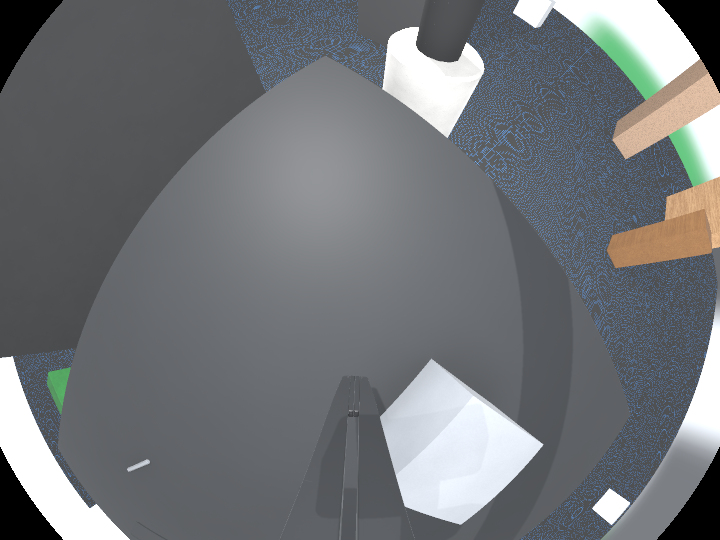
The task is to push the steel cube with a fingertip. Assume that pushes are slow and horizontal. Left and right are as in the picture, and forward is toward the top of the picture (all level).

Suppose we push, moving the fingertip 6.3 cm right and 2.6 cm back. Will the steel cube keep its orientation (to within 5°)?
No.

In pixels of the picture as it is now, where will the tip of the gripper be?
(467, 413)

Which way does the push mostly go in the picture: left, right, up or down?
right

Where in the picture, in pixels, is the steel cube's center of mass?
(448, 442)

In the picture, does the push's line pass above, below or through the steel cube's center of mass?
Above it
